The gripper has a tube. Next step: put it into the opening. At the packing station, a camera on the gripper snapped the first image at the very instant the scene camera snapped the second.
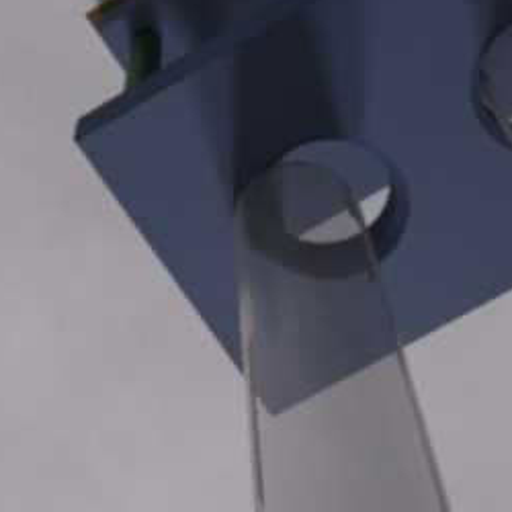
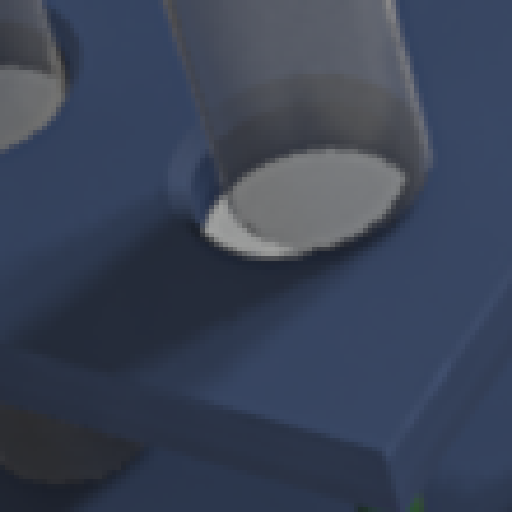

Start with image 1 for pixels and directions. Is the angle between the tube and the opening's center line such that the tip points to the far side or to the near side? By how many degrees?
1° to the far side
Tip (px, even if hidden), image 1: x=297, y=217
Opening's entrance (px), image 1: x=329, y=208
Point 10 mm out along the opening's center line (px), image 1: x=339, y=250
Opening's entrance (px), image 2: x=294, y=163
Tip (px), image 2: x=330, y=181
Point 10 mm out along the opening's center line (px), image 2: x=267, y=61
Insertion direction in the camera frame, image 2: [0.17, 0.57, 0.80]
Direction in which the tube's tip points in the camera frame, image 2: [0.18, 0.56, 0.81]
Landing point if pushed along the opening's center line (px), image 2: x=331, y=184
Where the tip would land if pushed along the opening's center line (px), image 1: x=297, y=216
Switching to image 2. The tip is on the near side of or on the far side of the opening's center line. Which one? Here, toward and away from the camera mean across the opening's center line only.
Near side
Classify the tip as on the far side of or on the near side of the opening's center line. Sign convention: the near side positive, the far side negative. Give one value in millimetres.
3
